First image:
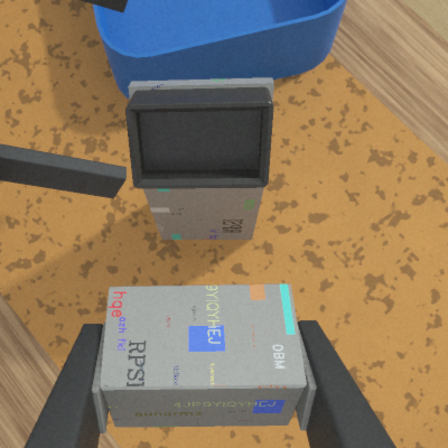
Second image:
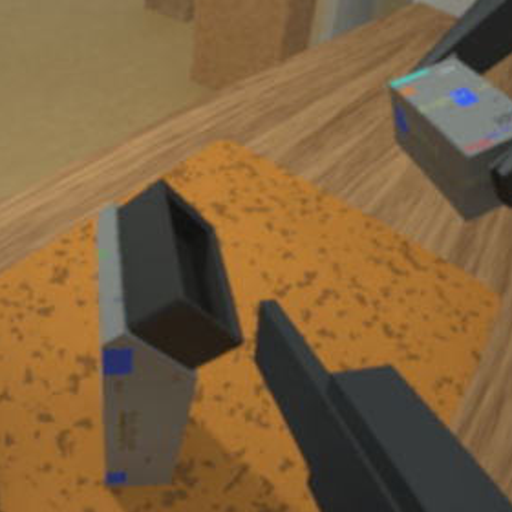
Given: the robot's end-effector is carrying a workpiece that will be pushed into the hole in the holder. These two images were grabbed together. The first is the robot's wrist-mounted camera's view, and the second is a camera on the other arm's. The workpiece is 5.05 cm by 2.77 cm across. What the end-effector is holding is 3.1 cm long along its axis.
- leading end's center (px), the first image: (199, 310)
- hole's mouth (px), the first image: (199, 148)
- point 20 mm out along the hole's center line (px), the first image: (197, 167)
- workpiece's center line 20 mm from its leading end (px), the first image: (200, 370)
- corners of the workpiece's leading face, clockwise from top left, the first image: (111, 286), (288, 283), (275, 331), (123, 334)
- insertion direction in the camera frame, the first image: [0.07, -0.61, 0.79]
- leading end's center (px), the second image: (426, 148)
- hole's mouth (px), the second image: (201, 256)
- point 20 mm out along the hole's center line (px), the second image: (249, 226)
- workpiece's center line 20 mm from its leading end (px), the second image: (471, 129)
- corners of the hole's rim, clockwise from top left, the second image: (167, 187), (211, 228), (238, 332), (187, 294)
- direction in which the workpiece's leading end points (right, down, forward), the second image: [-0.92, 0.36, 0.17]
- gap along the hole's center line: 85.2 mm
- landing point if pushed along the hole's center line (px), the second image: (228, 275)
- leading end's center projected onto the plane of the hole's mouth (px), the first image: (206, 189)
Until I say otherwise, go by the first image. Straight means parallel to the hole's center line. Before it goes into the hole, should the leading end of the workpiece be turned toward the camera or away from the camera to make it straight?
away
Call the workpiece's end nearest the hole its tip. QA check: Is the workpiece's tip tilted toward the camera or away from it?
The tip is tilted 18.2° toward the camera.
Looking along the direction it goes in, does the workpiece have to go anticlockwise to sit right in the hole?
Yes
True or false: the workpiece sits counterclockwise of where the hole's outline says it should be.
False.
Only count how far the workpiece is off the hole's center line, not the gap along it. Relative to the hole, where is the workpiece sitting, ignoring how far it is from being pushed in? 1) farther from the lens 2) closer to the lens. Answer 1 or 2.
1
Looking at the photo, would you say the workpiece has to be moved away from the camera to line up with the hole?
No
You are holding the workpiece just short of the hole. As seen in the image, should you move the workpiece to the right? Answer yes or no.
No
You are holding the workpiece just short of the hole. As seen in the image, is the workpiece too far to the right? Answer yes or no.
Yes
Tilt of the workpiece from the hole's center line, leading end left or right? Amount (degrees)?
4.7° left
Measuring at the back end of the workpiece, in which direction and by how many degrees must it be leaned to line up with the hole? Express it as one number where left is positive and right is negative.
+4.7°
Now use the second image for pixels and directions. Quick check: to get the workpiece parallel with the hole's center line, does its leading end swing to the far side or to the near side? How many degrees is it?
15.6° to the far side
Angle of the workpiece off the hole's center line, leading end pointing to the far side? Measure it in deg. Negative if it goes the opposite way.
-15.6
